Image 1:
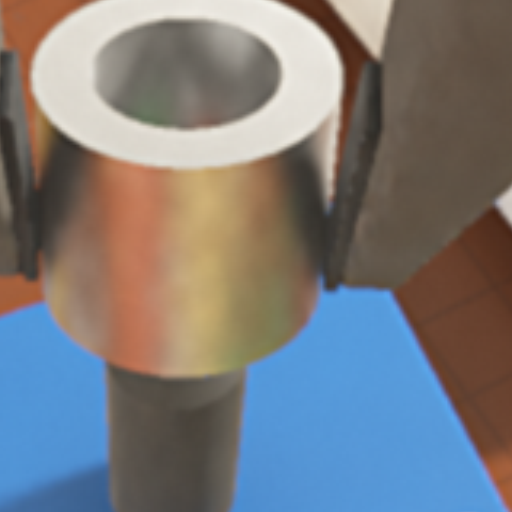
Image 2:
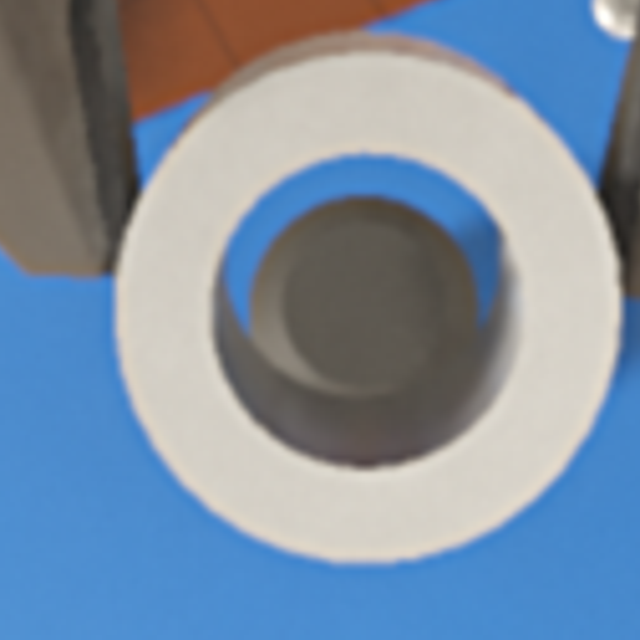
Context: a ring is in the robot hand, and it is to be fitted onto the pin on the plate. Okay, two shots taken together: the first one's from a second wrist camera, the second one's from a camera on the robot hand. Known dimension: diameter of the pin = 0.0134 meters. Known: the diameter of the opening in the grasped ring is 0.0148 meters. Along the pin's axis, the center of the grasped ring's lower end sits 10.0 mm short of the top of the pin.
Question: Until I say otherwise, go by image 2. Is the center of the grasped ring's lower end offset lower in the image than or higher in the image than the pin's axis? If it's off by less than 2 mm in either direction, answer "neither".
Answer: neither

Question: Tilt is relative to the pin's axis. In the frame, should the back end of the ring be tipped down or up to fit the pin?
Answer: up

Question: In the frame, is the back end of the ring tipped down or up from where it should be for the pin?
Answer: down
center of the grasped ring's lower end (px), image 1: [181, 282]
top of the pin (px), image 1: [177, 334]
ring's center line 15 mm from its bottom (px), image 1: [184, 137]
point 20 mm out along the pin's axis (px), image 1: [180, 204]
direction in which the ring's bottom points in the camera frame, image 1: [0.02, 0.65, 0.76]
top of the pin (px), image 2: [363, 305]
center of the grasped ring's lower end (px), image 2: [362, 258]
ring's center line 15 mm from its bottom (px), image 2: [365, 296]
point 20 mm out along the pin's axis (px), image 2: [369, 244]
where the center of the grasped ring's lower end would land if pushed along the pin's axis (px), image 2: [359, 288]
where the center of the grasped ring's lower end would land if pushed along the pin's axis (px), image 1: [179, 343]
